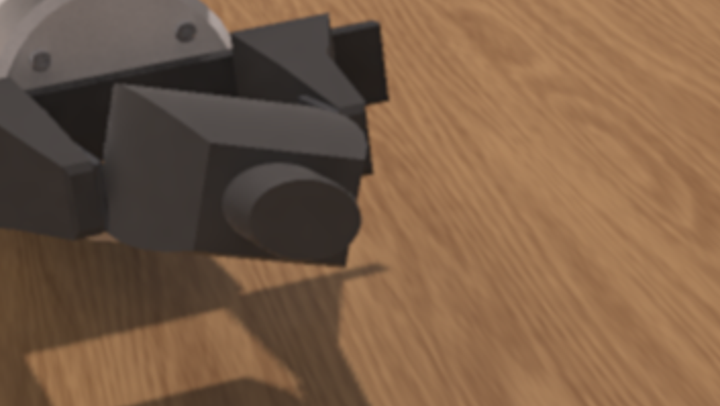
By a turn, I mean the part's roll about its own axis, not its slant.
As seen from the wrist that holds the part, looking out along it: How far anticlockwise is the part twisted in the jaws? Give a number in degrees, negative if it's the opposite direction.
18
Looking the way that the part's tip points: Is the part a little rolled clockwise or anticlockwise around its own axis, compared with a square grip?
Anticlockwise
